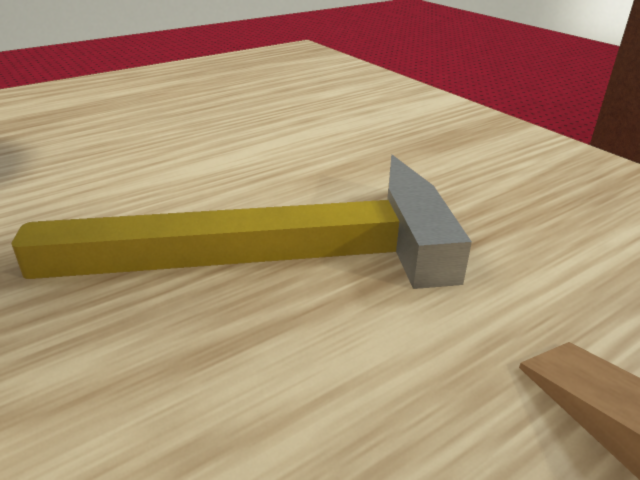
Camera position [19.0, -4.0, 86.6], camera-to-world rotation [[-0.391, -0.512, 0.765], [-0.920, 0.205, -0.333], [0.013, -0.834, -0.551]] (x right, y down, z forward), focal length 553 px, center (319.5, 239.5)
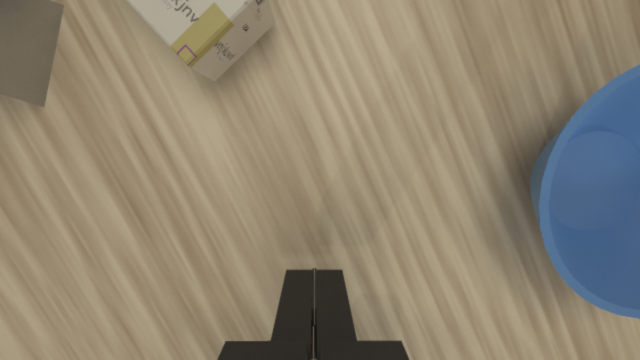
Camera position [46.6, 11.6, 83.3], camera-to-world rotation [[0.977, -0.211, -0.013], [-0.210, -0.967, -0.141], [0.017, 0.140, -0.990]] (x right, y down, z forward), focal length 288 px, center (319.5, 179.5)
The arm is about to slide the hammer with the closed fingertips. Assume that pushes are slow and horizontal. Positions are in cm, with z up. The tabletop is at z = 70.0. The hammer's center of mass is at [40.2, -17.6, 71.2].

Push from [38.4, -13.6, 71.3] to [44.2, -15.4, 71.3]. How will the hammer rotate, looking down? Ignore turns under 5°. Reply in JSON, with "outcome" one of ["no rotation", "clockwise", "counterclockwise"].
{"outcome": "clockwise"}
